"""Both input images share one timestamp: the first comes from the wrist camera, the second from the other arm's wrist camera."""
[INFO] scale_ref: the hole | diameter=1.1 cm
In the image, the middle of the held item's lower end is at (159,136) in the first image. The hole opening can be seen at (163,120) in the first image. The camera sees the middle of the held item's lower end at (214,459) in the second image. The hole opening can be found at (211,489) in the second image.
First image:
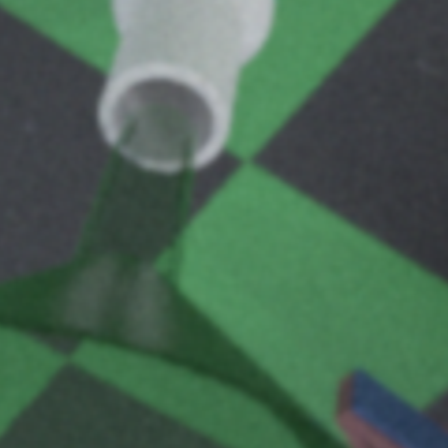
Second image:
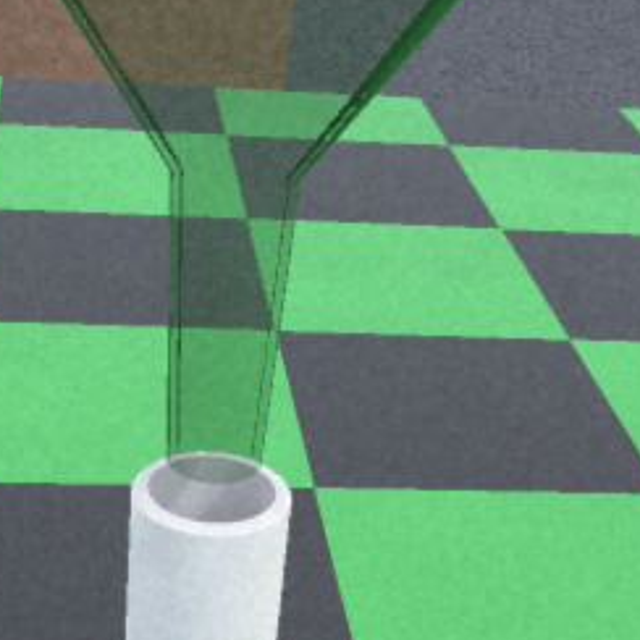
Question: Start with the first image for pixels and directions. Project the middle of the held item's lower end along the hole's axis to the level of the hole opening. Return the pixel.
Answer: (163,120)
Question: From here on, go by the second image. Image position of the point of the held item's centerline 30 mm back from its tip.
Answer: (240,106)
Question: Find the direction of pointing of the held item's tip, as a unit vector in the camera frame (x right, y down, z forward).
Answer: [-0.08, 0.84, 0.54]
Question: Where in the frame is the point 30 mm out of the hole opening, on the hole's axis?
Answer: (237,144)
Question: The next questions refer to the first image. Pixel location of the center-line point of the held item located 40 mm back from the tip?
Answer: (91,417)
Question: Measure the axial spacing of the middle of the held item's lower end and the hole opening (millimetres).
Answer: 2.9 mm
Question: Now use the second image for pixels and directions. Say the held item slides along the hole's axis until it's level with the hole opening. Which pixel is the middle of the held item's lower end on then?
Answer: (211,489)
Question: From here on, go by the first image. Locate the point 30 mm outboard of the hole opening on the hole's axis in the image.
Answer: (116,311)
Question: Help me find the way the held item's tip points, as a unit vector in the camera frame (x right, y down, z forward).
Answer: [0.03, -0.53, 0.85]
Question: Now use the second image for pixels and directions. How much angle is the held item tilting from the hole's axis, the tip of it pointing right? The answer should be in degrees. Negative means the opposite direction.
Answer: 0
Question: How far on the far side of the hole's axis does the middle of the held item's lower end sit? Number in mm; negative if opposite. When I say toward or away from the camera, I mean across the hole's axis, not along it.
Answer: 0.0
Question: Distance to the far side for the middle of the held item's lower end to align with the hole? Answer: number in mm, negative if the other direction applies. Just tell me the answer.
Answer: 0.0
